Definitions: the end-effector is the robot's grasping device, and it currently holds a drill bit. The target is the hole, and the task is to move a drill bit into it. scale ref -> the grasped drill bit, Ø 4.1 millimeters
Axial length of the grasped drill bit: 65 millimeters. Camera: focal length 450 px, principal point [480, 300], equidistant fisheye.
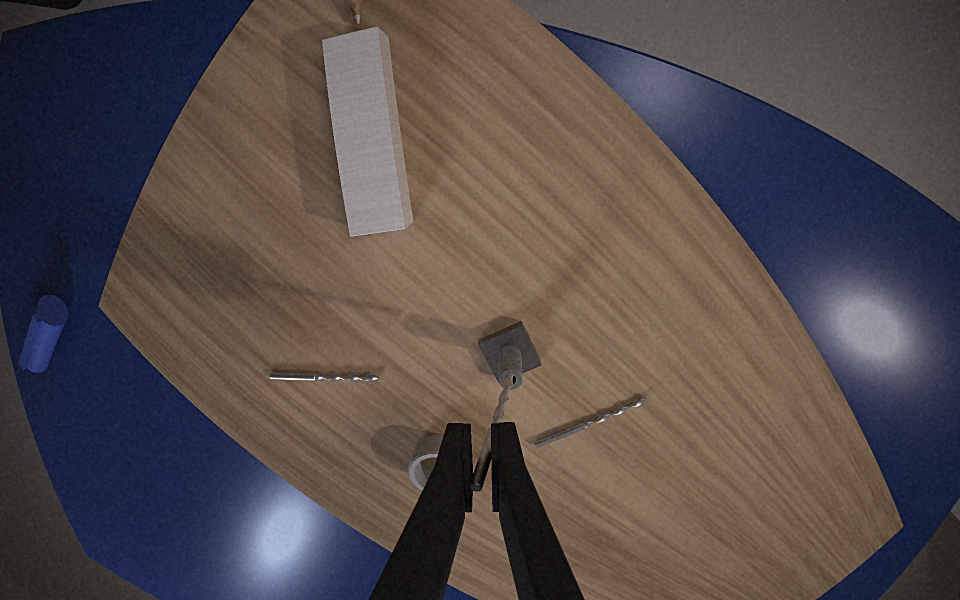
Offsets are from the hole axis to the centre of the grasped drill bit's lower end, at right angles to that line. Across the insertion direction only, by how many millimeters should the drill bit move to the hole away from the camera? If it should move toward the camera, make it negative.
+4 mm

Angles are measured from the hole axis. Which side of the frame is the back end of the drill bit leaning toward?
Left

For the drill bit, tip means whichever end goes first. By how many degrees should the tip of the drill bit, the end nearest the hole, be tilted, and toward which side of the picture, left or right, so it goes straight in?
10° to the left

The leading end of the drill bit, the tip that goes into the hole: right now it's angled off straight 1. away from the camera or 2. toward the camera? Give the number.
2
